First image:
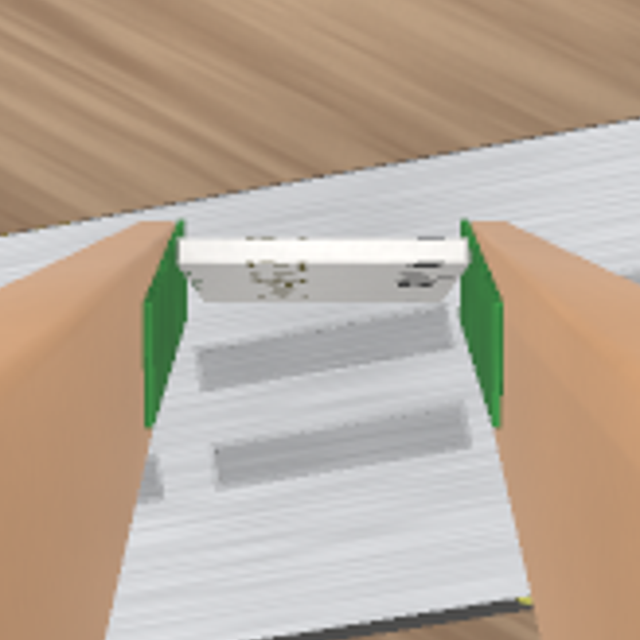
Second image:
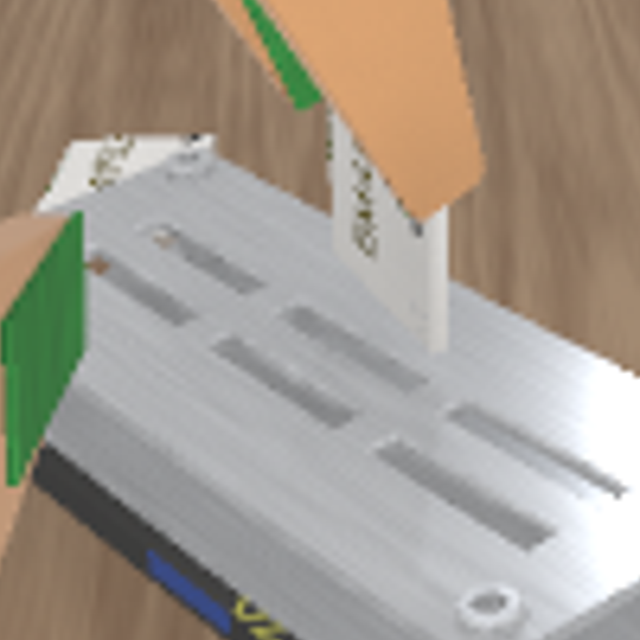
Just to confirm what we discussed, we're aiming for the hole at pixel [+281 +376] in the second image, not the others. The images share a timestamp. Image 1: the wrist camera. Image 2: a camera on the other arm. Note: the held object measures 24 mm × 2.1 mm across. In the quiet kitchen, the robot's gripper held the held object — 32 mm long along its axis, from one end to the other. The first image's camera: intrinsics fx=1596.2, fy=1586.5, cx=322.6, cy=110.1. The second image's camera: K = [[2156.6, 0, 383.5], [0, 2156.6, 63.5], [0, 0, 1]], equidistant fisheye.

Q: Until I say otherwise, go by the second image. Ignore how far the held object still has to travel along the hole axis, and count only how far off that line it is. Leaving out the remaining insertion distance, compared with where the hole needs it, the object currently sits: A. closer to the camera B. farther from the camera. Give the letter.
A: B
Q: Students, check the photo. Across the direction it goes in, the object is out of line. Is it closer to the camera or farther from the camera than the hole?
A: Farther
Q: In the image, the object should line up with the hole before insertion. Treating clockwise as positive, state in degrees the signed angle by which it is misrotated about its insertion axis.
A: +9°
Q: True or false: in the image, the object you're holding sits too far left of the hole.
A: False
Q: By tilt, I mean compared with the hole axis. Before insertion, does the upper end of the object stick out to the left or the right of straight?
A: right
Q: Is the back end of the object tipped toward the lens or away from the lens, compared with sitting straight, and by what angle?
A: Toward the lens, 6°
